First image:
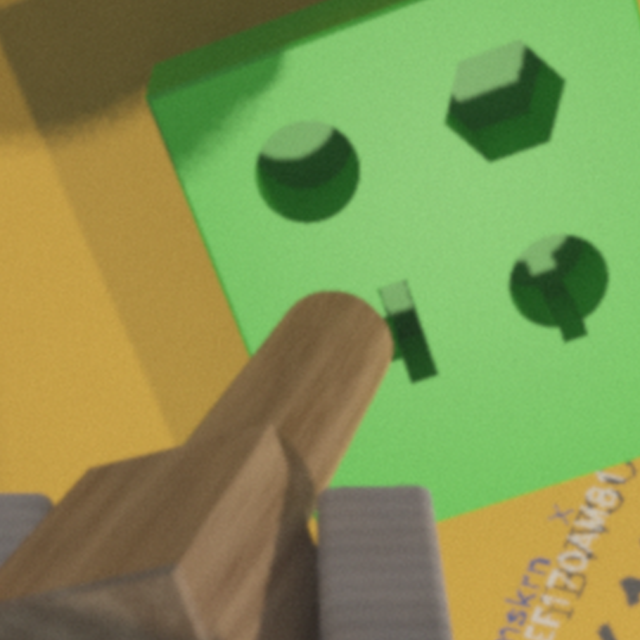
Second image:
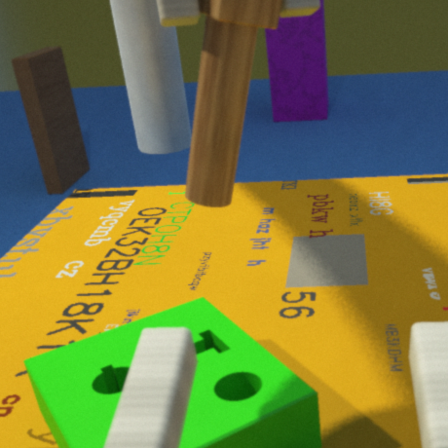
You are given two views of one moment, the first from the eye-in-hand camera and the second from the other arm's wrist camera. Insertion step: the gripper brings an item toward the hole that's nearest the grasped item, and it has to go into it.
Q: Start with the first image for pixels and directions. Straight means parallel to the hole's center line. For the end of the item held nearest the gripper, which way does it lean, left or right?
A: left
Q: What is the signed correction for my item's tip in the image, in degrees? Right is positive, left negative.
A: -14.1°
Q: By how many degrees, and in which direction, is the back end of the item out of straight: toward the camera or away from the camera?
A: 5.5°, toward the camera
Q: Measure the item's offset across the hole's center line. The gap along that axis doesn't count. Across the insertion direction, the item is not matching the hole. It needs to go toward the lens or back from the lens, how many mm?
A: Toward the lens, 1.4 mm.
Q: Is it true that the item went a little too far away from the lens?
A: Yes
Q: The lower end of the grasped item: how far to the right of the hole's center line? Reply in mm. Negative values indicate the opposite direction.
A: 0.4
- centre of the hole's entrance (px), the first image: [307, 172]
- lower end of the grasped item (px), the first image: [334, 346]
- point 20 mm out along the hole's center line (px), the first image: [312, 210]
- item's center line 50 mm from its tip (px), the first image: [214, 533]
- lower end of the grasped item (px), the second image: [208, 198]
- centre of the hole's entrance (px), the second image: [238, 386]
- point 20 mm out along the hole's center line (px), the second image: [231, 337]
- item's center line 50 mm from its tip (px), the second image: [232, 19]
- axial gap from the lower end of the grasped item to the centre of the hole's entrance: 67.9 mm
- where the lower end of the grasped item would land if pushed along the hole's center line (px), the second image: [235, 384]
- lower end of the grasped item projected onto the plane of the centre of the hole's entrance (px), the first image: [311, 181]
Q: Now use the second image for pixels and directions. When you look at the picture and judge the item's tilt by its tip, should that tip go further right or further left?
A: The tip should go further right.
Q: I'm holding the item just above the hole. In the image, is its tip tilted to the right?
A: No
